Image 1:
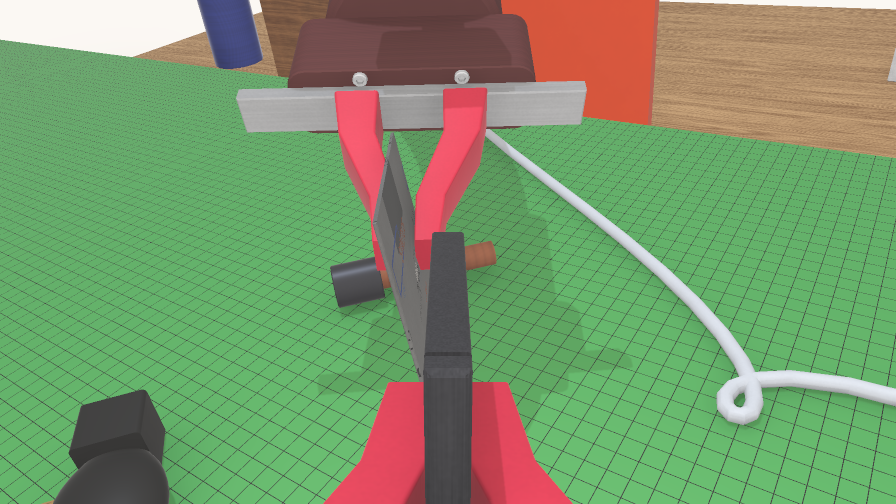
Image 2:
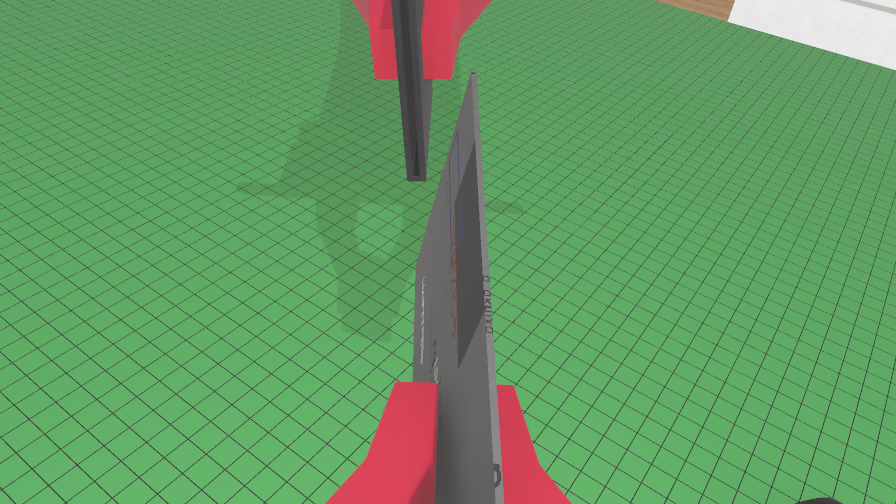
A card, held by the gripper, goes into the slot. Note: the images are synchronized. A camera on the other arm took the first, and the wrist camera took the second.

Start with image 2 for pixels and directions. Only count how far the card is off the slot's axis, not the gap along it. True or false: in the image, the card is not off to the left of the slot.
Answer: True
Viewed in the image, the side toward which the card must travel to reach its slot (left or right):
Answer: Left
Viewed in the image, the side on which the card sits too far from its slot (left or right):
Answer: Right
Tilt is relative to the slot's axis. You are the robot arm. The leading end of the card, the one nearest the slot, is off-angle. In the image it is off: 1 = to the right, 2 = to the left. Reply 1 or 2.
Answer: 2
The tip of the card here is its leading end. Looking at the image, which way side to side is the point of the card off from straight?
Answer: Left
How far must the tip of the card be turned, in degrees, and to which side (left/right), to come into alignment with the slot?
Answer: 2.2 degrees, right
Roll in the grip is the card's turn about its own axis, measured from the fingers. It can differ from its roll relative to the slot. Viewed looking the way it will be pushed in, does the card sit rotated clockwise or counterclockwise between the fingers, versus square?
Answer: clockwise
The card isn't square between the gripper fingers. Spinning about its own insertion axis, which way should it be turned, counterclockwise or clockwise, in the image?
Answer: counterclockwise
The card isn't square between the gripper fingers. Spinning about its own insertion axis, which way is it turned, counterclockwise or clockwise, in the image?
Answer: clockwise
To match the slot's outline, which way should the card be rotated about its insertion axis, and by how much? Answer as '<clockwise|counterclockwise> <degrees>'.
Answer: counterclockwise 13.4
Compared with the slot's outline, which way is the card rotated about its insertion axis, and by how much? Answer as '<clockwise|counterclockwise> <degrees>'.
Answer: clockwise 13.4
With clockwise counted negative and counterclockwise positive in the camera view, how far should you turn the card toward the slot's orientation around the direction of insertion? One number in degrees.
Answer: +13.4°
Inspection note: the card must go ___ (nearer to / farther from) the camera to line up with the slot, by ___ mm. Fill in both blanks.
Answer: Nearer to, 4 mm
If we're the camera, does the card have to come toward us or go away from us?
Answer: toward us
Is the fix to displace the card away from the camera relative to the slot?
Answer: No
